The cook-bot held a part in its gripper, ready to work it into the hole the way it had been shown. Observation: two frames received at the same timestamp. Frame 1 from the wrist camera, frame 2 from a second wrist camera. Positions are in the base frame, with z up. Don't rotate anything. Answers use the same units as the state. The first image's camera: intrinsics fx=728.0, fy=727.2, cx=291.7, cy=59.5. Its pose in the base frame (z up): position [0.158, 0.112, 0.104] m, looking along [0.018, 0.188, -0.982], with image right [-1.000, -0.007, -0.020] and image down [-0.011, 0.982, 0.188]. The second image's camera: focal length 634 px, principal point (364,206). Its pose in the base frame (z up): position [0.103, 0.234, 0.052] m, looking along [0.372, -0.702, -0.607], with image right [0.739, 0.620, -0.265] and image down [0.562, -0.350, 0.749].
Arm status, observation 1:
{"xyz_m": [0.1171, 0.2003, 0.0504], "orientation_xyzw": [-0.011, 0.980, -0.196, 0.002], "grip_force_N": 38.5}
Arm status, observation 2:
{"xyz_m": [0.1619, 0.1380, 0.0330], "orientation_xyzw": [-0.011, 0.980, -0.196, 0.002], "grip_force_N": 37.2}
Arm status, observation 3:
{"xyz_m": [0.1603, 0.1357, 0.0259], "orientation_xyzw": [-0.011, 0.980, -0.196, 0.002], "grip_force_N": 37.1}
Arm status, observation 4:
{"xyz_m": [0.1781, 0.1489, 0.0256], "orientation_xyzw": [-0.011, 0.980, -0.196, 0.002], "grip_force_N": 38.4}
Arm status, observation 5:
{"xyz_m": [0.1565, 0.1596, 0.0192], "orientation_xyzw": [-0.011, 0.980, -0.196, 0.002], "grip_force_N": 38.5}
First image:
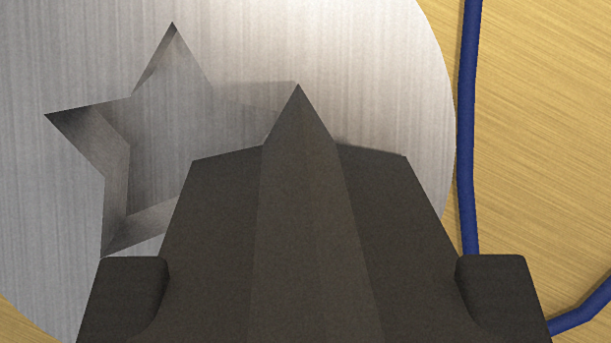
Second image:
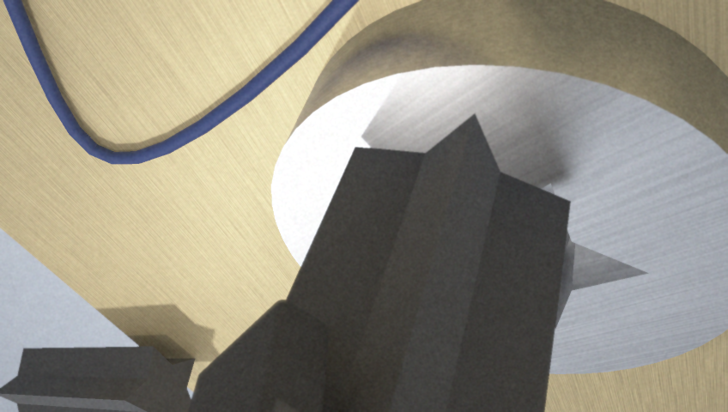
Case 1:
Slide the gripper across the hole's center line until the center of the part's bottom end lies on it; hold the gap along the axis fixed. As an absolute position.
[0.1802, 0.1539, 0.0192]
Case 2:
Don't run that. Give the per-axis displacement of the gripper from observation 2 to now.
[-0.0054, 0.0216, -0.0138]
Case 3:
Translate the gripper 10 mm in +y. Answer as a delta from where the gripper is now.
[0.0000, 0.0100, 0.0000]
